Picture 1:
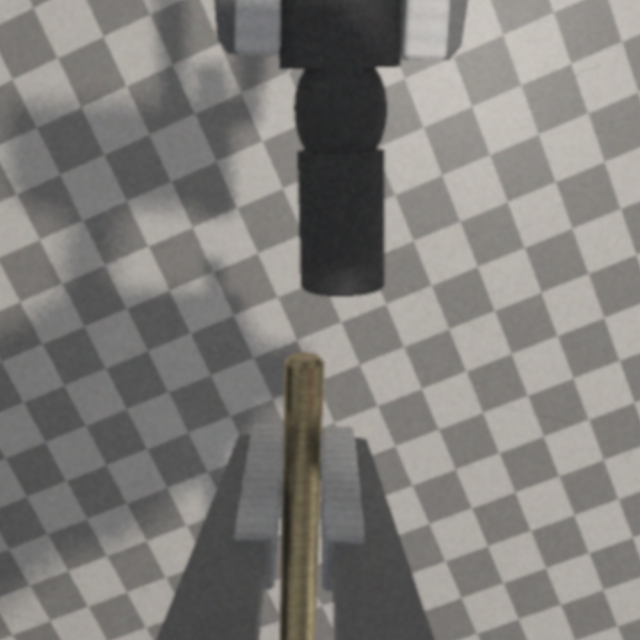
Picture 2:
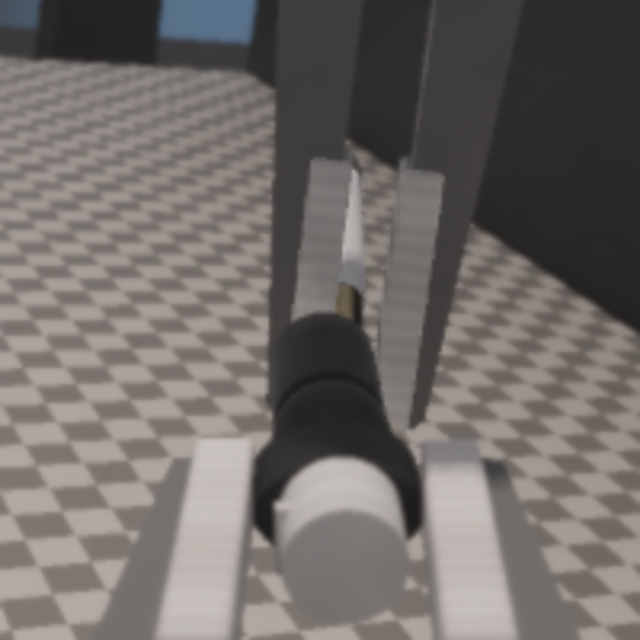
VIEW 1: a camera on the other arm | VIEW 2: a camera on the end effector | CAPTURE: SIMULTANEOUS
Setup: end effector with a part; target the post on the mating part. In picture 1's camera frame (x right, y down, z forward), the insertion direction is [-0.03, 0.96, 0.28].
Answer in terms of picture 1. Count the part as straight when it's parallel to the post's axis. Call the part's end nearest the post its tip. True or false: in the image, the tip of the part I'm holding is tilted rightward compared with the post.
True
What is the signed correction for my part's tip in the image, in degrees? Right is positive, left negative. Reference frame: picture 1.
-3°
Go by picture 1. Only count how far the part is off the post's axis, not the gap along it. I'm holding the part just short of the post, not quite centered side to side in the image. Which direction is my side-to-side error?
Rightward.
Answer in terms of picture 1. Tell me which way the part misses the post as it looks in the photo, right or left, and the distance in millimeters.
Right, 5.2 millimeters
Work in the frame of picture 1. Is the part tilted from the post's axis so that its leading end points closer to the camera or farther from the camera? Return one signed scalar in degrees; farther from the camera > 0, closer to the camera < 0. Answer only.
0
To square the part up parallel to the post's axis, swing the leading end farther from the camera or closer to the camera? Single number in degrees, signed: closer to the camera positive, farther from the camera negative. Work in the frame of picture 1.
0
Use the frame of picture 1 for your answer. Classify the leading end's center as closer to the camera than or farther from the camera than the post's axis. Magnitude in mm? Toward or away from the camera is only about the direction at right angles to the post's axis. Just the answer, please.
Closer, 21.2 mm
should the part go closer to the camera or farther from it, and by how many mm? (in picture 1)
farther from the camera, 21.2 mm
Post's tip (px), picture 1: (304, 356)
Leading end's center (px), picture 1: (342, 286)
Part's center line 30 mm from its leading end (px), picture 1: (339, 52)
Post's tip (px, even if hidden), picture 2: (343, 474)
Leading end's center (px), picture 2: (323, 359)
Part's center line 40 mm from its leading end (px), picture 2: (341, 525)
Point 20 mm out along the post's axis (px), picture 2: (343, 550)
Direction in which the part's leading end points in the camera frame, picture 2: [-0.07, -0.31, 0.95]
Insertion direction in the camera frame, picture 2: [-0.02, -0.31, 0.95]
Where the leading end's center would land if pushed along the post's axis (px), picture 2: (324, 308)
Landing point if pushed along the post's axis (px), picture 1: (337, 405)
